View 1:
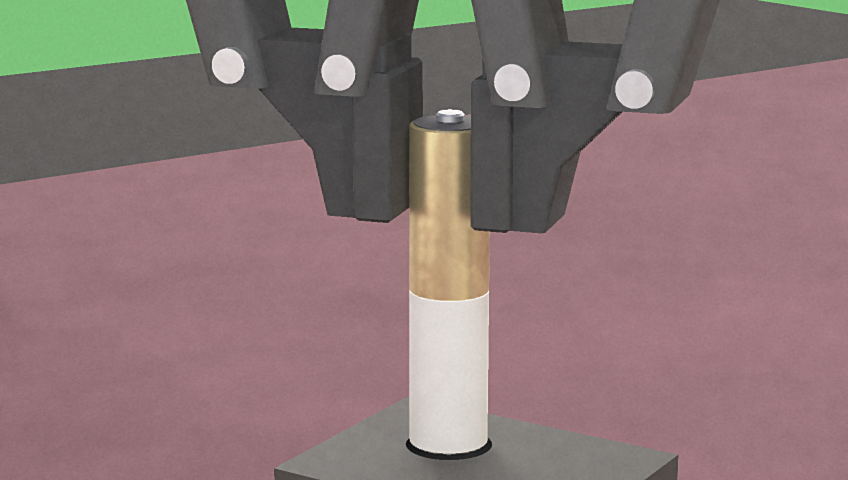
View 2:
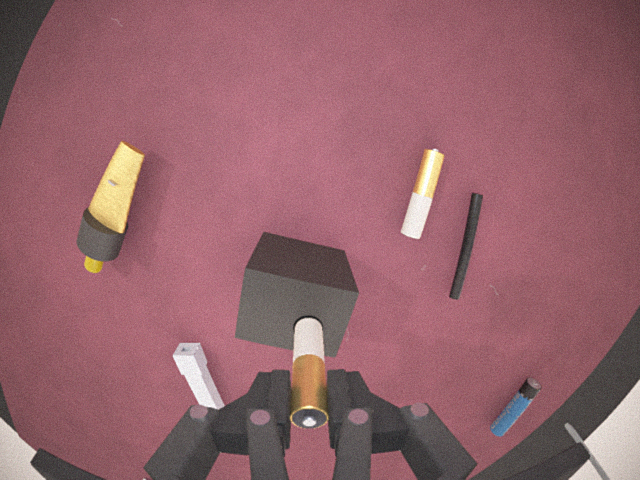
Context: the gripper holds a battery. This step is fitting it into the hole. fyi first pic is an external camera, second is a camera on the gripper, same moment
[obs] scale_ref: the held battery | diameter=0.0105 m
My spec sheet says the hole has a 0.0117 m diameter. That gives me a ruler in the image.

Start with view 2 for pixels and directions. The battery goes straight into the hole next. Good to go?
Yes. It's lined up and straight, so push it straight in.
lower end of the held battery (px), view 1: [448, 441]
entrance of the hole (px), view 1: [448, 443]
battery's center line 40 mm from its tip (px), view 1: [450, 152]
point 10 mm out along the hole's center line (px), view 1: [449, 373]
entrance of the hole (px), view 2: [308, 327]
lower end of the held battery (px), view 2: [308, 328]
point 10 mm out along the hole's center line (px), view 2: [308, 343]
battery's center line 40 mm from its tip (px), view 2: [309, 408]
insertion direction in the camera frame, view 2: [-0.04, -0.31, 0.95]
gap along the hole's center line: 0.2 mm
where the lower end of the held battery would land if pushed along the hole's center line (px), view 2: [308, 328]
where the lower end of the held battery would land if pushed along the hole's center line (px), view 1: [448, 442]
